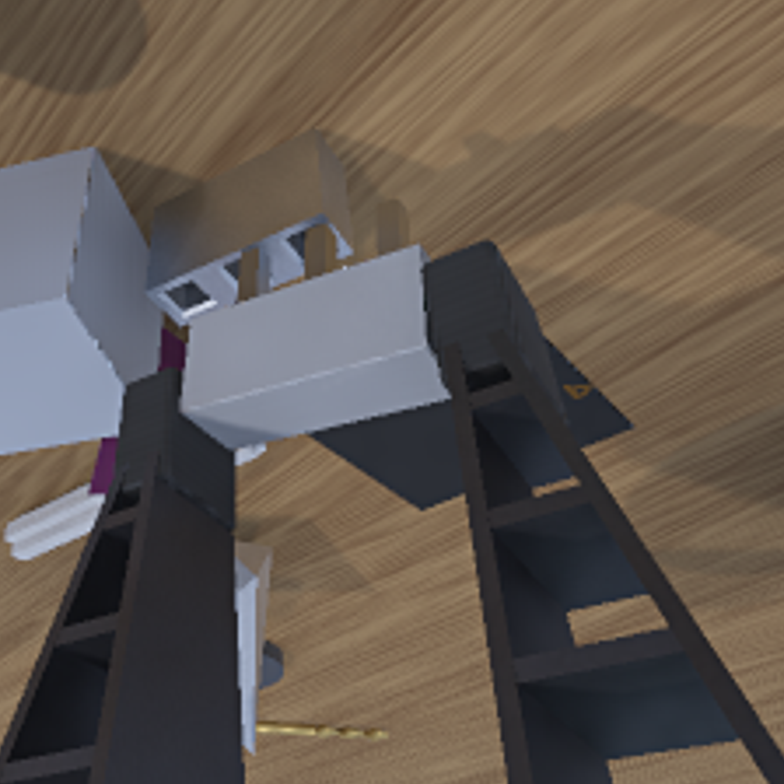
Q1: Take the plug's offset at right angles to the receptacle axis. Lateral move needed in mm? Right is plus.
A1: -12.2 mm
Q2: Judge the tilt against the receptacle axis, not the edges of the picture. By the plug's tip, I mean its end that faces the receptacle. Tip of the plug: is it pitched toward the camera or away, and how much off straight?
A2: Toward, 5.4°
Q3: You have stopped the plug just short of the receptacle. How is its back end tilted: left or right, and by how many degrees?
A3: Left, 3.9°
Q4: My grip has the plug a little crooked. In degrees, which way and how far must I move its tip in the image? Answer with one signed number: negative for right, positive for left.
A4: 3.9°
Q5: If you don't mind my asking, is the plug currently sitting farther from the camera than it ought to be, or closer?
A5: closer
